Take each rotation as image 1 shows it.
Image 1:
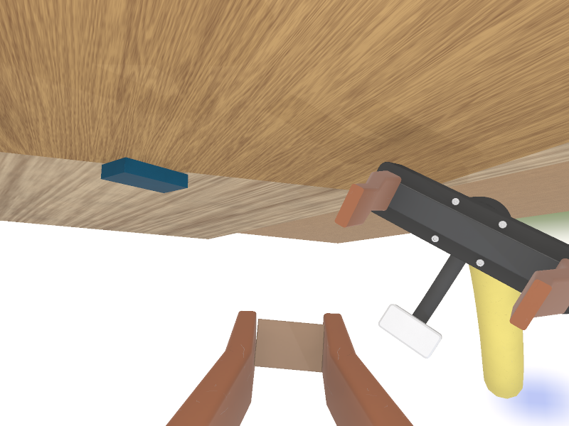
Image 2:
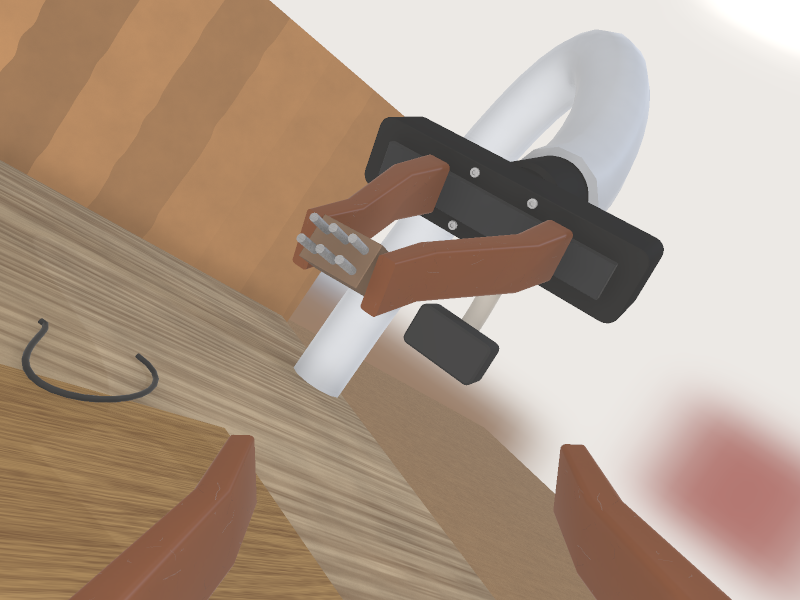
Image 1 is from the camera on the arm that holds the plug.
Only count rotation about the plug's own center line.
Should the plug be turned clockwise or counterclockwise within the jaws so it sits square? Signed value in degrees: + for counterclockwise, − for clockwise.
3.4
